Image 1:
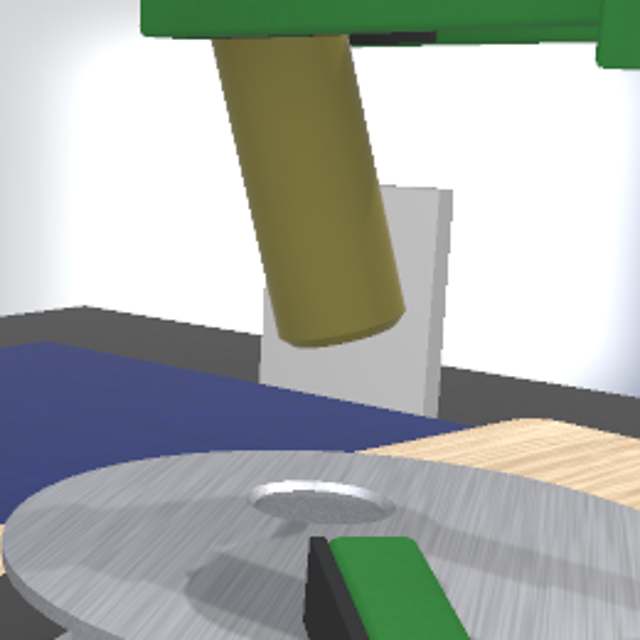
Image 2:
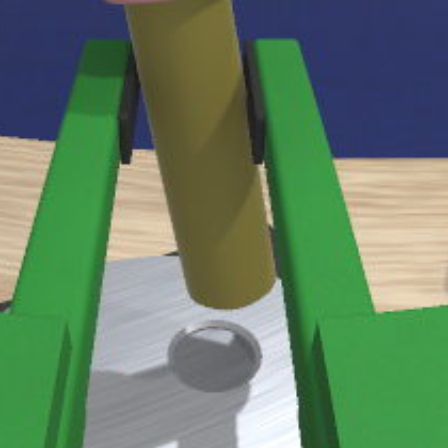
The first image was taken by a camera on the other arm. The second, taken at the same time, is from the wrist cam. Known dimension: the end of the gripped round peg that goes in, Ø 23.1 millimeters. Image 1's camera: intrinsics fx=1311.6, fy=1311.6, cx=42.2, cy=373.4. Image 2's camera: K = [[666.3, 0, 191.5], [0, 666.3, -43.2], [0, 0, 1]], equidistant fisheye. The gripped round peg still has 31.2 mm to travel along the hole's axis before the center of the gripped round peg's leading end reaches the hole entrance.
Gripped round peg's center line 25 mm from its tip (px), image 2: (217, 207)
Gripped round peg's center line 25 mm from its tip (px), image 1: (314, 199)
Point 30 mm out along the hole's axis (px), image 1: (329, 341)
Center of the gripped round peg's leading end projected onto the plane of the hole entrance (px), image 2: (228, 354)
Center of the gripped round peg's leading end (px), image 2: (232, 287)
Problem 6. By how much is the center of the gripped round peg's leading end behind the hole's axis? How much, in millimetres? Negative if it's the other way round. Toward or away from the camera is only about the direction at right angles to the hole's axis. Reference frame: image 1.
+3.2
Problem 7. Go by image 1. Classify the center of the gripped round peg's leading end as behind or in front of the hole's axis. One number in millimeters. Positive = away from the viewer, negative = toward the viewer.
+3.2
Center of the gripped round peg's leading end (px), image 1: (343, 333)
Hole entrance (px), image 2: (214, 354)
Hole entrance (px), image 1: (319, 501)
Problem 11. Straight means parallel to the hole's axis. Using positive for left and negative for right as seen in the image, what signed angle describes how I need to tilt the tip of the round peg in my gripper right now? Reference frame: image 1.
15.3°
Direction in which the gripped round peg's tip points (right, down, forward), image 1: [0.25, 0.96, 0.16]
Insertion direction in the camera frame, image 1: [-0.02, 0.98, 0.20]
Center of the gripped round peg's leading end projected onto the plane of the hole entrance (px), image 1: (333, 498)
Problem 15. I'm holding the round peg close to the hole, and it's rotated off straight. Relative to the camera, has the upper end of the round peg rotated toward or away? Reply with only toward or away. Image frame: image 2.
away
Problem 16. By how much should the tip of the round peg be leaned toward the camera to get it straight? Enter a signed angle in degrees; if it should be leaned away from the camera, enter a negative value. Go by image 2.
-10.8°
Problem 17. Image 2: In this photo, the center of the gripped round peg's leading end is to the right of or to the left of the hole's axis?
Right
